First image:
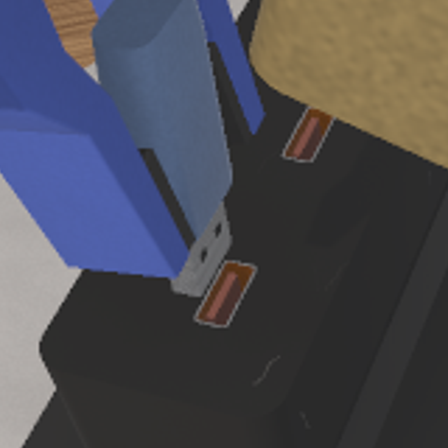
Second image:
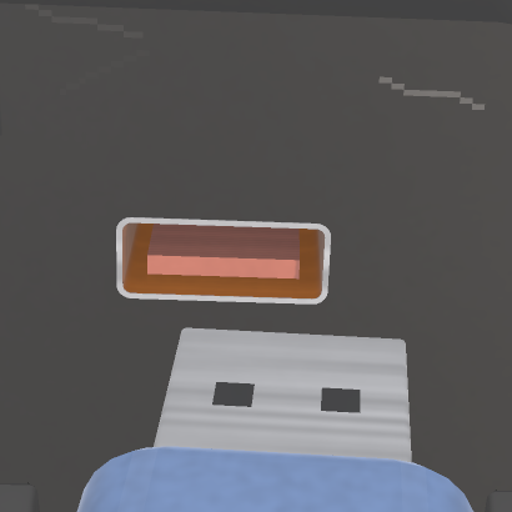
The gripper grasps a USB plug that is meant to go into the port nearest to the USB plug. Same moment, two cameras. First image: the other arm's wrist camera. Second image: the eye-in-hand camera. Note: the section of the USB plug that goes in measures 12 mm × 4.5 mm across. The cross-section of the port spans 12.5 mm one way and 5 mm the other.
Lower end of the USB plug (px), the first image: (203, 267)
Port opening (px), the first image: (225, 293)
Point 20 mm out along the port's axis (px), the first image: (202, 203)
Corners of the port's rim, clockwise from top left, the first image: (226, 261), (255, 267), (225, 326), (195, 319)
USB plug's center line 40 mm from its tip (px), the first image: (148, 35)
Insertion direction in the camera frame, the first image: [0.02, 0.54, 0.84]
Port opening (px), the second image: (223, 261)
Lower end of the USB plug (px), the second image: (292, 366)
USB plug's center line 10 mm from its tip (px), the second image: (280, 495)
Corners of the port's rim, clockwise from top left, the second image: (122, 222), (325, 229), (321, 299), (122, 292)
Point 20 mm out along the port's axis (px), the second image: (203, 480)
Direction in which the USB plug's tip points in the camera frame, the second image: [0.05, -0.35, 0.94]
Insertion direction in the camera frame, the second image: [-0.01, -0.34, 0.94]
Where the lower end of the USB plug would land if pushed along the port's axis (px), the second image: (291, 261)
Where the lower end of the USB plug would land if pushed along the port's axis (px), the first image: (216, 313)
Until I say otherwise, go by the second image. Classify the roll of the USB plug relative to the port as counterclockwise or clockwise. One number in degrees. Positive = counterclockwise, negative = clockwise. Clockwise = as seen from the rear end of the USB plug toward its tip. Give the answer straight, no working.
1
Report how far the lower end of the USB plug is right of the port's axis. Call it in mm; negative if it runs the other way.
4.2
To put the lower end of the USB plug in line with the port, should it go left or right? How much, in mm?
Left, 4.2 mm
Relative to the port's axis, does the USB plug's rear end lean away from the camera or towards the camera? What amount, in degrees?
Away, 1°
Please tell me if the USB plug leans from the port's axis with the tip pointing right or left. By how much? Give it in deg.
Right, 4°
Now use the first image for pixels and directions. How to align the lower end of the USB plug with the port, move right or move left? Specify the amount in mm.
Right, 2.3 mm
